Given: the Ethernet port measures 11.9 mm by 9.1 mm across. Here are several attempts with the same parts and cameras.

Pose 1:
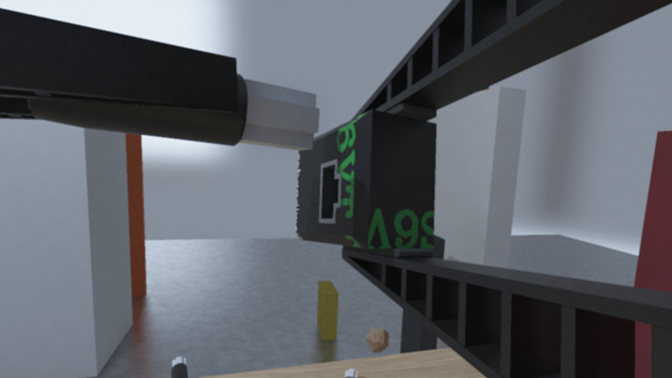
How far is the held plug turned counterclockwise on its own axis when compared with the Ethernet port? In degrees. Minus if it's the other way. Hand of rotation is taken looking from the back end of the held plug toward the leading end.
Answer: -6

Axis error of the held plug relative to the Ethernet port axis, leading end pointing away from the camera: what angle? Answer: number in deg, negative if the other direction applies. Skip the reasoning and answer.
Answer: 2

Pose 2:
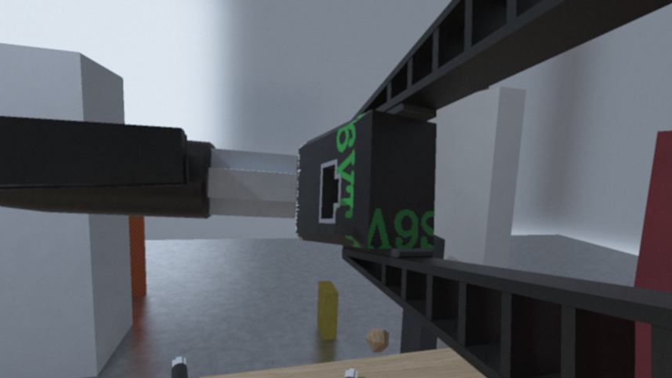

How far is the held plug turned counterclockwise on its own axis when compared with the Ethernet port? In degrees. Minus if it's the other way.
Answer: -9

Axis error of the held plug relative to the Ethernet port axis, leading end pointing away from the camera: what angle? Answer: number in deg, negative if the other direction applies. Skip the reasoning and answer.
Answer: -16

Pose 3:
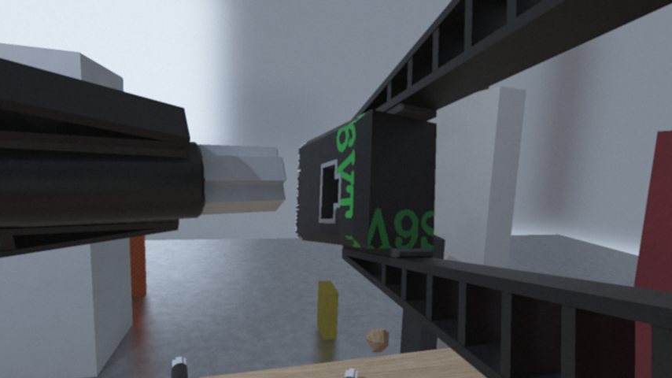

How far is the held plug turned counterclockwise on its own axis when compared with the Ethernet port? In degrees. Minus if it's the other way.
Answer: 18

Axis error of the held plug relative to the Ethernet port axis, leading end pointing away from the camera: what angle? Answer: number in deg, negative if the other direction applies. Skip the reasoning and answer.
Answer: 2

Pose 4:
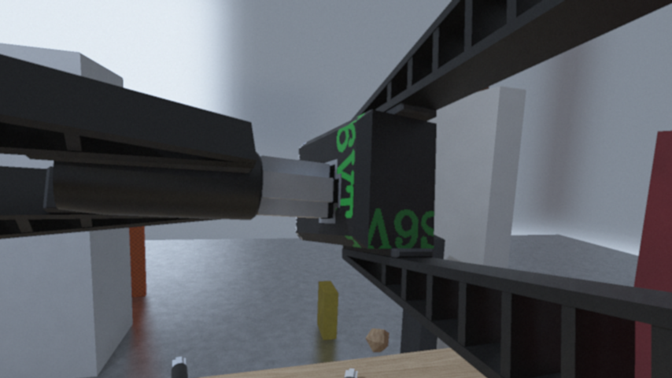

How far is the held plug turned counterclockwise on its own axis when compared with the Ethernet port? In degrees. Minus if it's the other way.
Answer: 0

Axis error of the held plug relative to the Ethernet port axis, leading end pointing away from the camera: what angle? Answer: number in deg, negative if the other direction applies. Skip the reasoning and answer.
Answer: 0

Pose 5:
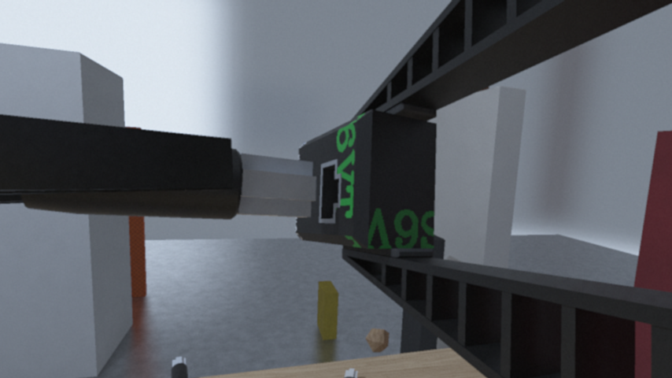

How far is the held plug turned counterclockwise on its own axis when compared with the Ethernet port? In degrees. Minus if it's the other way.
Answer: 0

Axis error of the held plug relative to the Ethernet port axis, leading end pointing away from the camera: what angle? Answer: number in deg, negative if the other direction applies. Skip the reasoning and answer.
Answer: 0

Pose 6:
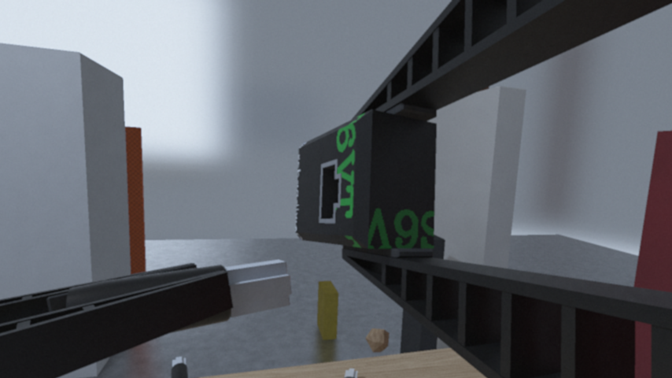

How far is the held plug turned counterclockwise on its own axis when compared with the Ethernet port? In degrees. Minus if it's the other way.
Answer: 0

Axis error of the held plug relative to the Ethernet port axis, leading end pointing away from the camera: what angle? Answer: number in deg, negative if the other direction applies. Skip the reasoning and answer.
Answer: -1
